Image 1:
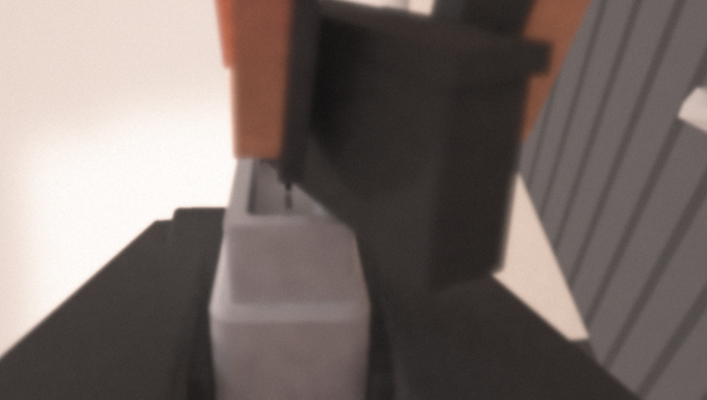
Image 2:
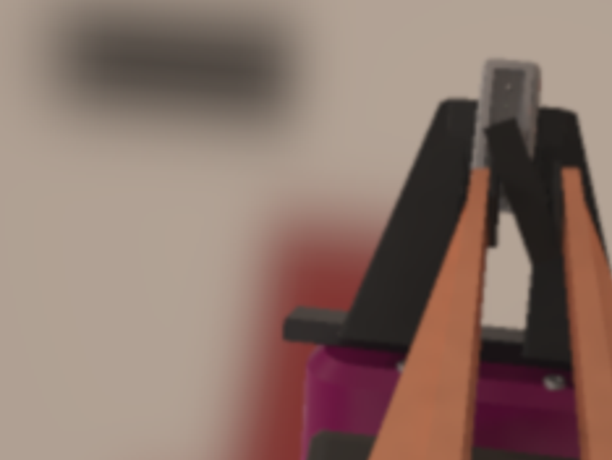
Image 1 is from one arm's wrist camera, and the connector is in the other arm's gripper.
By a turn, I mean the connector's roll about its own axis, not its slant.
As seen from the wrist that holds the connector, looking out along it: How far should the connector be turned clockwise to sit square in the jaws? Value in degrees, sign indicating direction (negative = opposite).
20

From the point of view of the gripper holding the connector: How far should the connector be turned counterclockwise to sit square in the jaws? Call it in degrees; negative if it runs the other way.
-20

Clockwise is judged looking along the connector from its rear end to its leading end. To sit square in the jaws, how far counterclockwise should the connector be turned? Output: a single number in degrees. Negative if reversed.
-20

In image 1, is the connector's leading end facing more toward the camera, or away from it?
Away

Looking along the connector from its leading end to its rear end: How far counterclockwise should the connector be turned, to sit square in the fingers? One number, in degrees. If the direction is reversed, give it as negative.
20
